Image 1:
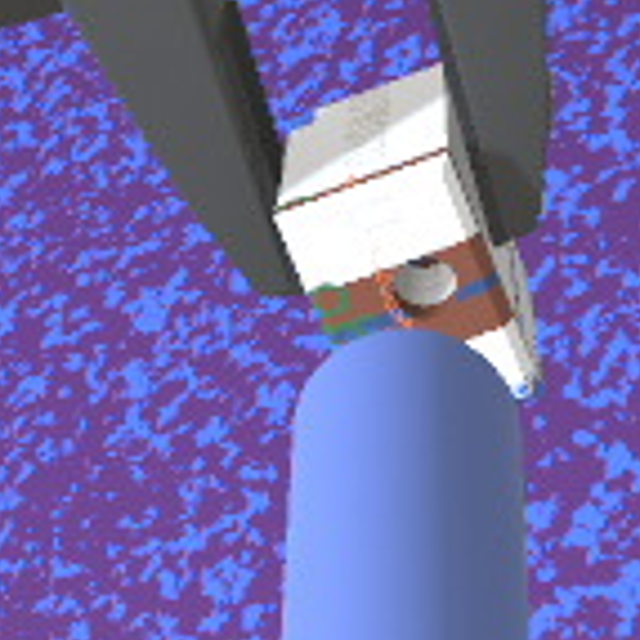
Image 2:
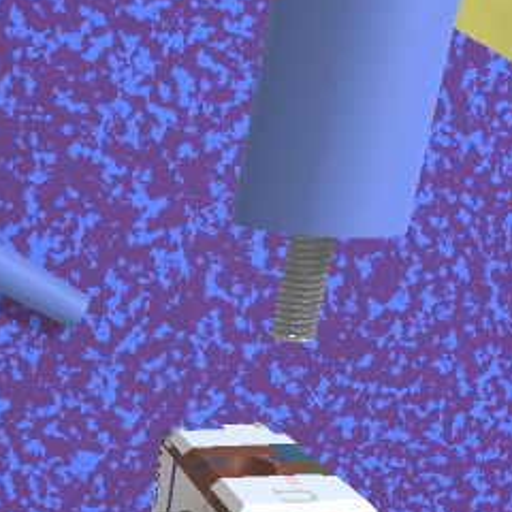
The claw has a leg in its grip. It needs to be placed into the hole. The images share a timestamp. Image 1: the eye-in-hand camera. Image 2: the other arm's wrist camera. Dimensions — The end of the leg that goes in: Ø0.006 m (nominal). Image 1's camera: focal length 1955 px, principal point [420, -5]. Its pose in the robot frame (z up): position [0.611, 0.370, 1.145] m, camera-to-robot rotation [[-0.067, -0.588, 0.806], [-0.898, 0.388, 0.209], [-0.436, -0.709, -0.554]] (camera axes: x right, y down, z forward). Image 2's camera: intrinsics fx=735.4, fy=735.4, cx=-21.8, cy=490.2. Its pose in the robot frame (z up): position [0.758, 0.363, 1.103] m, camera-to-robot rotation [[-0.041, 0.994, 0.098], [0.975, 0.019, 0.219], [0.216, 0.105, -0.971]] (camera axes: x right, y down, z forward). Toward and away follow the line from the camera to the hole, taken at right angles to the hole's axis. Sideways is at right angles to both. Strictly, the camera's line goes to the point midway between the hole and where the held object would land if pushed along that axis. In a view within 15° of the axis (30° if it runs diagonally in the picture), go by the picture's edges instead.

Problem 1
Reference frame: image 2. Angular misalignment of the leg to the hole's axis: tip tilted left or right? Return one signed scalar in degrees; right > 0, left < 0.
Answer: 0
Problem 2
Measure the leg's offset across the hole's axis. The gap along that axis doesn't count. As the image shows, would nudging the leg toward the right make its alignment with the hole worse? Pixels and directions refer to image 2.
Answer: Yes
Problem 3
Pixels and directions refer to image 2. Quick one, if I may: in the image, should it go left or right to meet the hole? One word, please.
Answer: left
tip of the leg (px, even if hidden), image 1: [406, 364]
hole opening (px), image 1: [424, 288]
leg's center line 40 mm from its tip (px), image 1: [406, 584]
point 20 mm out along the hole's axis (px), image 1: [426, 368]
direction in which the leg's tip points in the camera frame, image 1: [0.00, -0.25, 0.97]
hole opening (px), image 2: [251, 465]
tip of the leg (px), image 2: [292, 336]
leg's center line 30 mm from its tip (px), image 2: [344, 85]
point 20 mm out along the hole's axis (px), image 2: [277, 333]
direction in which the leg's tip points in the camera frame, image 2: [-0.01, 0.89, 0.46]
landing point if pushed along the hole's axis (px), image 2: [264, 468]
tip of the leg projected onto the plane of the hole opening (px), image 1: [407, 285]
